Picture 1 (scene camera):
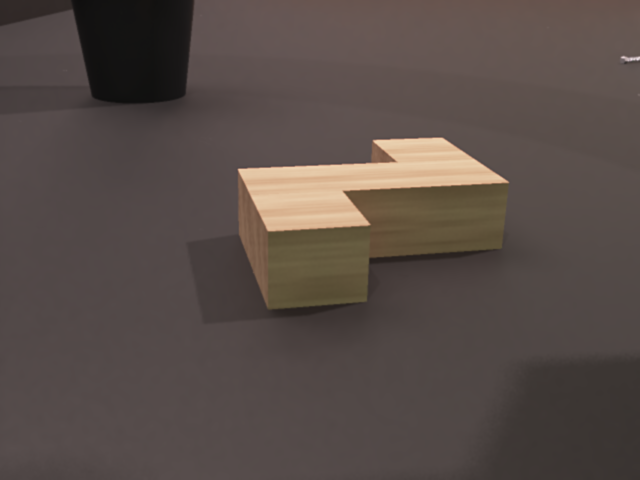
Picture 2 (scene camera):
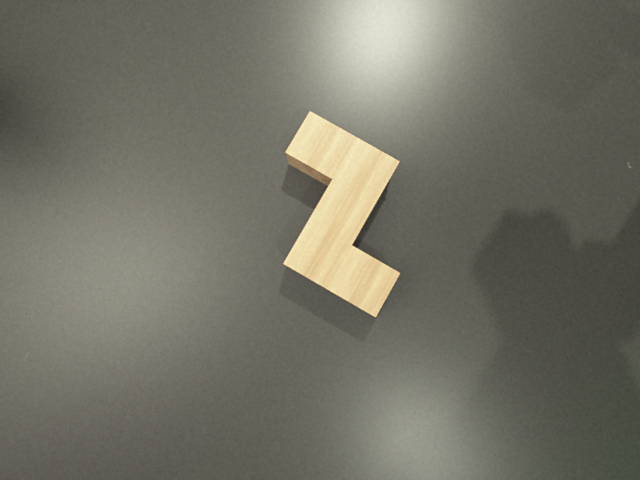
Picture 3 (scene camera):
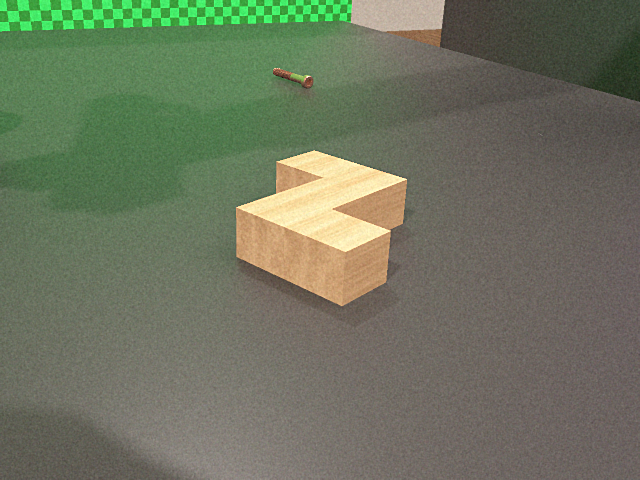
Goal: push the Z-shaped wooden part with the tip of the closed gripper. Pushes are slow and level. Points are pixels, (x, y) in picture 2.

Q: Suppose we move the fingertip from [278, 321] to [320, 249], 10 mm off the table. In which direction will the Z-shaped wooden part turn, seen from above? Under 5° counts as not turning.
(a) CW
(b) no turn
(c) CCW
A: b
